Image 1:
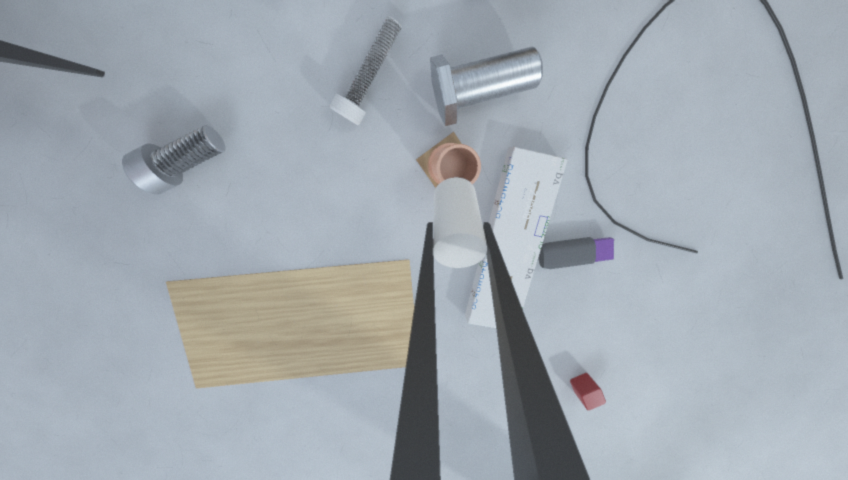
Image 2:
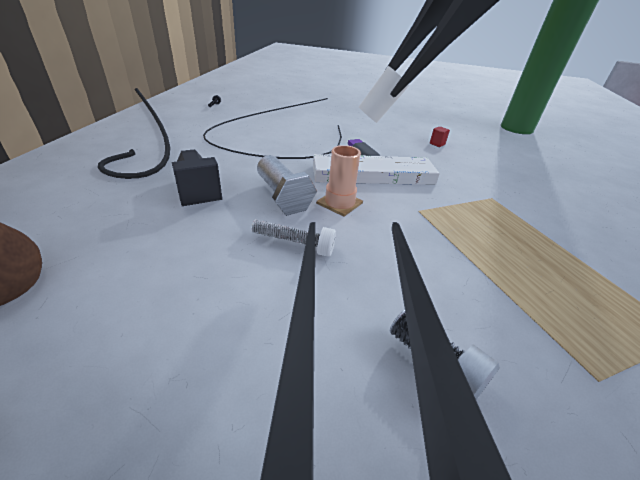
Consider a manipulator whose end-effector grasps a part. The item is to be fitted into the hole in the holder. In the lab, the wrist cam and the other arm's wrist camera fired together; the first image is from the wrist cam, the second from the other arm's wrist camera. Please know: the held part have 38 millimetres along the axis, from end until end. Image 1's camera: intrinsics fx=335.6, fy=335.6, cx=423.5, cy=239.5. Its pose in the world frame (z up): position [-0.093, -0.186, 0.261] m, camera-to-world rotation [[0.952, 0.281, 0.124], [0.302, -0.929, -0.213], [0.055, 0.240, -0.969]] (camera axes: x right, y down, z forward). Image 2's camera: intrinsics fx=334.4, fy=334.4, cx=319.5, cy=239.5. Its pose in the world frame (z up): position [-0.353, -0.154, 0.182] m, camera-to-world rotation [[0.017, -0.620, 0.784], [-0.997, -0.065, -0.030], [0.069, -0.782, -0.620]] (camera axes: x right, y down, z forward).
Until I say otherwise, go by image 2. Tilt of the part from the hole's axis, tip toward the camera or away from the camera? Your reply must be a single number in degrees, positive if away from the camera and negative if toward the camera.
-13
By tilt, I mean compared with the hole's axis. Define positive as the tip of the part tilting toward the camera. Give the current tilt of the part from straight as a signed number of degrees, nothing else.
13
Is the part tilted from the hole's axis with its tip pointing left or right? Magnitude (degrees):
Left, 32 degrees
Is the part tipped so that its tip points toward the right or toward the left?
Its tip points toward the left.
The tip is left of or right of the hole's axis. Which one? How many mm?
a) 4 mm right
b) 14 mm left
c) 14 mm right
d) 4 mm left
c
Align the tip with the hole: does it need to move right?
No
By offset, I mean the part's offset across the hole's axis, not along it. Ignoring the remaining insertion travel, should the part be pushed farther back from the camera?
Yes.
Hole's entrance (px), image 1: [458, 167]
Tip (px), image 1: [454, 194]
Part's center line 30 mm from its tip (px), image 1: [458, 238]
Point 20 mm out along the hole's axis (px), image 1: [464, 168]
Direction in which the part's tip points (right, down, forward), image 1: [0.00, -0.75, 0.66]
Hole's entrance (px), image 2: [346, 151]
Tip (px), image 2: [367, 115]
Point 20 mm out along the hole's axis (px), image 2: [348, 129]
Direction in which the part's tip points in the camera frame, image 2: [-0.61, 0.69, 0.39]
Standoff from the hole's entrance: 35 mm
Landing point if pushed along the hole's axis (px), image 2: [361, 153]
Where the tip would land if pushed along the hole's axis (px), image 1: [446, 187]
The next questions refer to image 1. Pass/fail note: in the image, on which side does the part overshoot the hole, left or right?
Left
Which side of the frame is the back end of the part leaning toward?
Left
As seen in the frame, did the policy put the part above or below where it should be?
Below
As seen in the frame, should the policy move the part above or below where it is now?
Above
